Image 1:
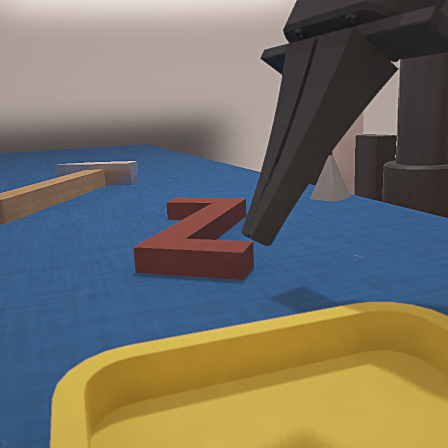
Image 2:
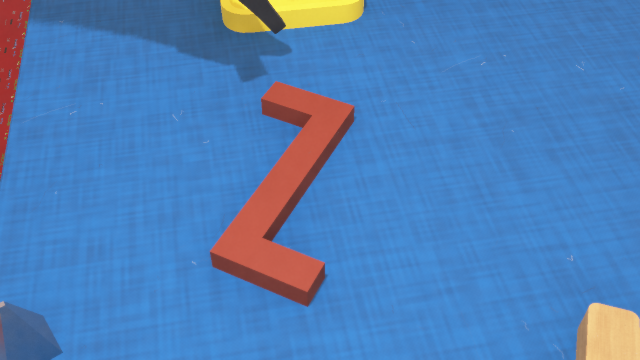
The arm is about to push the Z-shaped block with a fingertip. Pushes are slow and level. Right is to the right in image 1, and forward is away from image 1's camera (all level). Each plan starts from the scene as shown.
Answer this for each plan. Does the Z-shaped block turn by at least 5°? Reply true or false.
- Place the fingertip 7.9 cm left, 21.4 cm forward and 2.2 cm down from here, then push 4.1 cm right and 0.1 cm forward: true
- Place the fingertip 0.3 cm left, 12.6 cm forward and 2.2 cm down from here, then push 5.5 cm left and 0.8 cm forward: true
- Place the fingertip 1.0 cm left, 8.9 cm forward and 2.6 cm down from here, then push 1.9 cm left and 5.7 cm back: true
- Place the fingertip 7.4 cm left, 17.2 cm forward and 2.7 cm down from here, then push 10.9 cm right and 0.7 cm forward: true
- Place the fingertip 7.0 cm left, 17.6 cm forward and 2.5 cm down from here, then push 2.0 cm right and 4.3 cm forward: true
